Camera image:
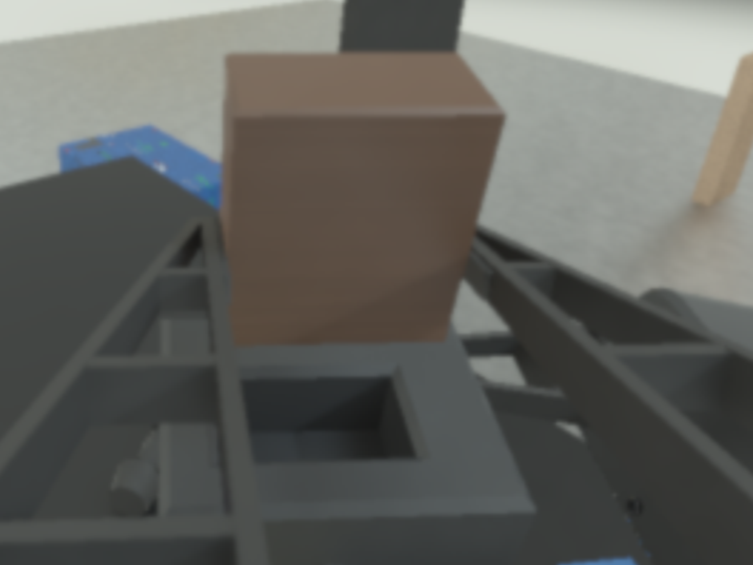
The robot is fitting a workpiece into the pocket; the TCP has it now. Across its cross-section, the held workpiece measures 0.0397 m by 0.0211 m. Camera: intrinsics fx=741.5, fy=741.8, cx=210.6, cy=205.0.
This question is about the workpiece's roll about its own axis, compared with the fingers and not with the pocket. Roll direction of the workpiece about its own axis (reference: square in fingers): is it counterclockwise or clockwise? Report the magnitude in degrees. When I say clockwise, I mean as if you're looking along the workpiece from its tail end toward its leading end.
0 deg

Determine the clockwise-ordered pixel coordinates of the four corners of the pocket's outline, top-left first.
(213, 373), (392, 369), (419, 451), (218, 457)

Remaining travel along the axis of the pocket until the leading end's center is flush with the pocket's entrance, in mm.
29.7 mm

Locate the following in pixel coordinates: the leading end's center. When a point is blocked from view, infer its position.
(325, 307)

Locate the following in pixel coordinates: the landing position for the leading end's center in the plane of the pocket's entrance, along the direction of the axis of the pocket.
(310, 410)

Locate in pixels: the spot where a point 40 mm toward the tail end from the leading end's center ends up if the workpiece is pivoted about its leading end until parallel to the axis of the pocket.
(350, 121)

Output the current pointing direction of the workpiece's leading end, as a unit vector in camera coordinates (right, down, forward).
[-0.02, 0.82, 0.57]

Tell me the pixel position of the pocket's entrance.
(310, 410)

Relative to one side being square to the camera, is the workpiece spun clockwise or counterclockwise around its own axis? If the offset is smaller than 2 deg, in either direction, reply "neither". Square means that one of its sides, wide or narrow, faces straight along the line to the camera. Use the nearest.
counterclockwise

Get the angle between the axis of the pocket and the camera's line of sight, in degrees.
40 deg
